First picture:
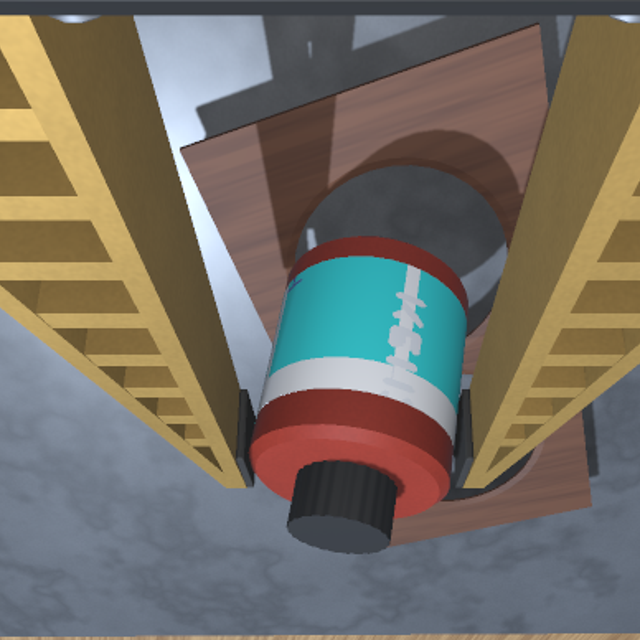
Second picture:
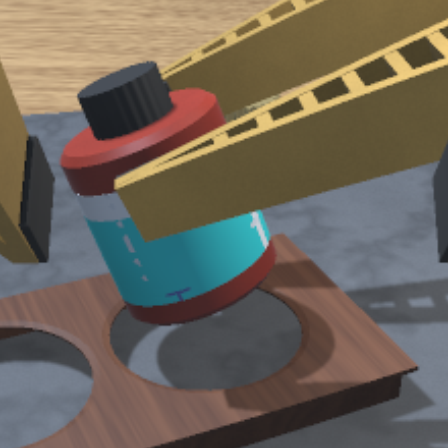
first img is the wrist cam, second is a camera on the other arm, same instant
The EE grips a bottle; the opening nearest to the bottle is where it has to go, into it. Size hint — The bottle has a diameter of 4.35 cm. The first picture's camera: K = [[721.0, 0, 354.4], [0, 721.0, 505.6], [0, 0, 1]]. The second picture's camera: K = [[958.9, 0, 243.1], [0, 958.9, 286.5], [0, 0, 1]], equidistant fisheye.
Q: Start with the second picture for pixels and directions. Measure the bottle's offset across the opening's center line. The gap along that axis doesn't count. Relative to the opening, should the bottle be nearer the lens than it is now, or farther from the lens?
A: Nearer

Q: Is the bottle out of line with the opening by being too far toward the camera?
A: No

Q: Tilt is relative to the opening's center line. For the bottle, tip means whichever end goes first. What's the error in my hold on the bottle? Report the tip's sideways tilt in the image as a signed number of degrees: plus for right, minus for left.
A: 20°

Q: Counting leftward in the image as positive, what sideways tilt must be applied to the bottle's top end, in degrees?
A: -20°

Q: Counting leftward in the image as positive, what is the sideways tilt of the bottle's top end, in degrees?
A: 20°

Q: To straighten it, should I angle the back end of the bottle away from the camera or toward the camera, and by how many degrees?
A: Toward the camera, 7 degrees

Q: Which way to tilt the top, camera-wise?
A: Toward the camera.
